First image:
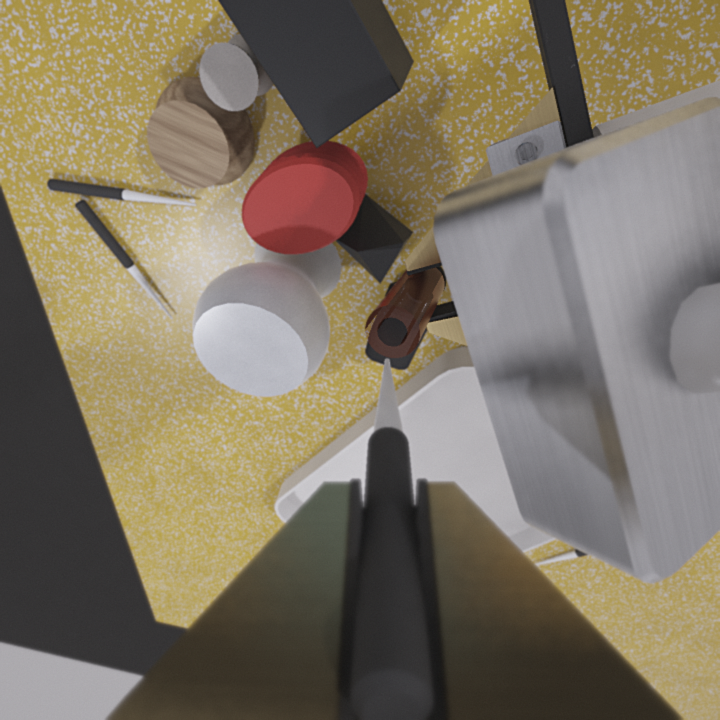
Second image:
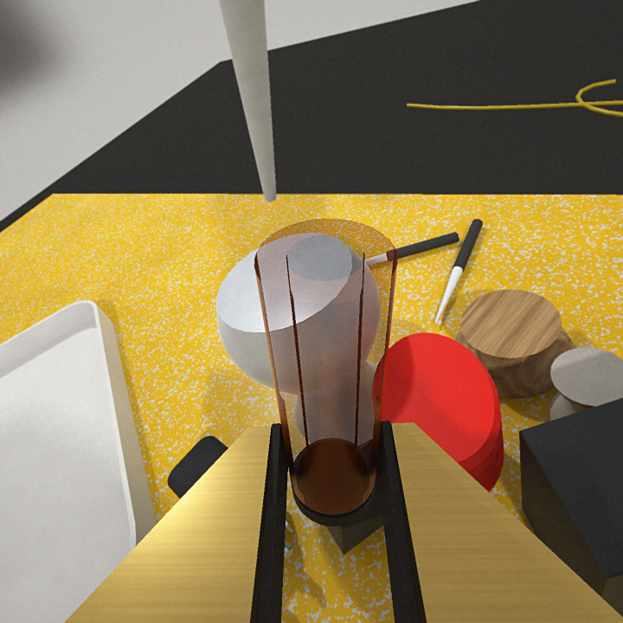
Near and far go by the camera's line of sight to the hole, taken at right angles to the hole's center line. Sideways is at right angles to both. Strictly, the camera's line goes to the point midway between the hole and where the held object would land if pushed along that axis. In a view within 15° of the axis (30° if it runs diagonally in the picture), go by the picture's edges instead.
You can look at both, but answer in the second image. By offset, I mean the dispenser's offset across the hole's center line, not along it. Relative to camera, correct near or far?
Near

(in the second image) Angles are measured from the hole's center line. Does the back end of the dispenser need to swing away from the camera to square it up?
Yes

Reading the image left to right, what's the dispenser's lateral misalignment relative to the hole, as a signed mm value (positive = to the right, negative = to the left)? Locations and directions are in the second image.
-4.7 mm

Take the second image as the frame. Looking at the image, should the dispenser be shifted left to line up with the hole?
No
